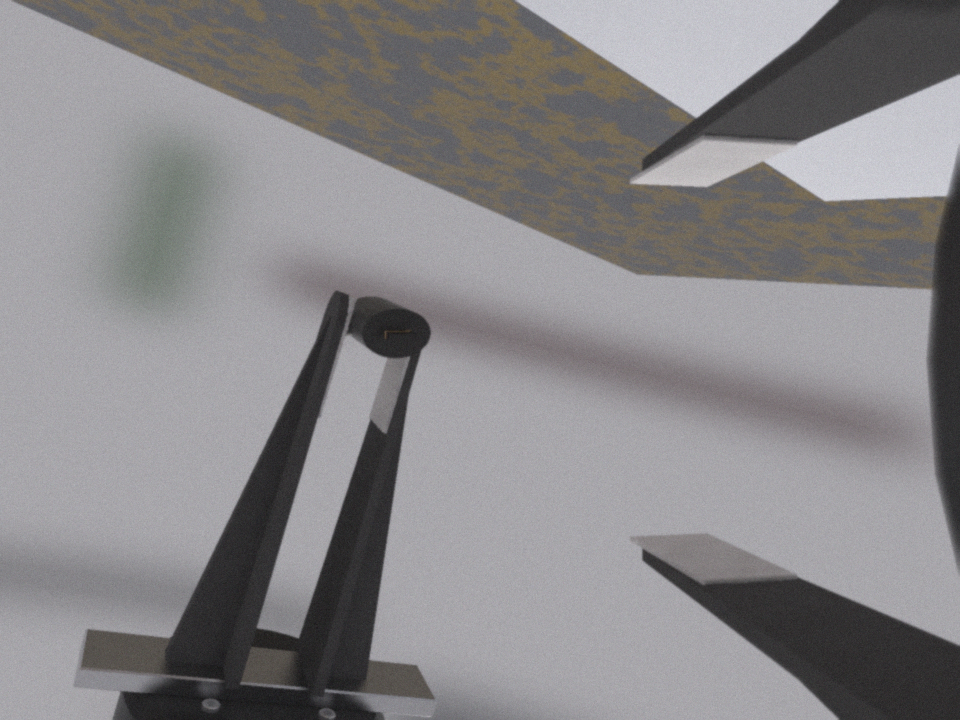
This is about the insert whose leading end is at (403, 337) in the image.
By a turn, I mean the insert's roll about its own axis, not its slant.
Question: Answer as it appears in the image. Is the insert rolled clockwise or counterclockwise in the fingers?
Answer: counterclockwise
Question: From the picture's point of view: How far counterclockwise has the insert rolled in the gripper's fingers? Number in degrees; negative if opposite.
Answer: 16
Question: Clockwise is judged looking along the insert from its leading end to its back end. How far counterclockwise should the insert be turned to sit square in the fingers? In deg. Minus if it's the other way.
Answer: -16
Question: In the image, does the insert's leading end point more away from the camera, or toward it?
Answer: toward
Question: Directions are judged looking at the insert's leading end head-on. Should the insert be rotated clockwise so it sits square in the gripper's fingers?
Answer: yes
